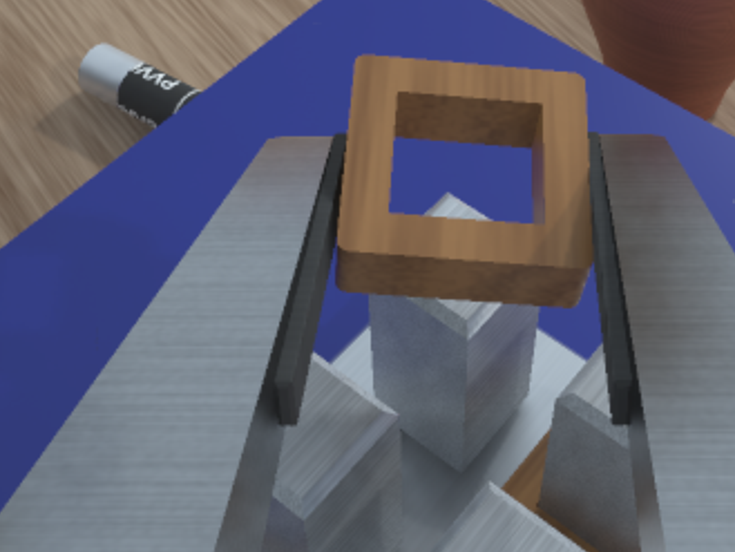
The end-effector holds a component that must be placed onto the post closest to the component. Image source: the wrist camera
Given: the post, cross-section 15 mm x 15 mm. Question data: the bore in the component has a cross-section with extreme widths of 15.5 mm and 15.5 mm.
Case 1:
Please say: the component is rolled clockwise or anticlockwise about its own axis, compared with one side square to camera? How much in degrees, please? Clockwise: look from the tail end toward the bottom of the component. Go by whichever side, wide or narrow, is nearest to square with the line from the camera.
anticlockwise, 7°

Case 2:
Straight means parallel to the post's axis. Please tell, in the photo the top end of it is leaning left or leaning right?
right

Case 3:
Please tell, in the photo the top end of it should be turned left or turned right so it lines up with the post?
left

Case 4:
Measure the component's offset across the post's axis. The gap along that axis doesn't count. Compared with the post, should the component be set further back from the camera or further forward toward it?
Further back

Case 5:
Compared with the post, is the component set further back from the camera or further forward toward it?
Further forward

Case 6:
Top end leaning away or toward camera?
toward

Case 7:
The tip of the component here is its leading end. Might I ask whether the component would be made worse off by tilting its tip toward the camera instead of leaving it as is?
No

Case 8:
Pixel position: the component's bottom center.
(460, 200)

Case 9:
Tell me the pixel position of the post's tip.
(457, 256)

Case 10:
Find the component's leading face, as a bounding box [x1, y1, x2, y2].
[333, 100, 579, 310]

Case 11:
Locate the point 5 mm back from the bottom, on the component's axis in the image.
(465, 172)

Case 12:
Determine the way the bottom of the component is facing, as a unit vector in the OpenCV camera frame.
[-0.11, 0.61, 0.78]

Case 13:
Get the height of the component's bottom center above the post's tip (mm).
14.1 mm

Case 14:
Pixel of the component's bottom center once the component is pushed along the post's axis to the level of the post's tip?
(457, 275)

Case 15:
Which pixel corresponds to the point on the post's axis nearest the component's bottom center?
(460, 180)

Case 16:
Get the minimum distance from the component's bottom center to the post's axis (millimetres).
2.7 mm
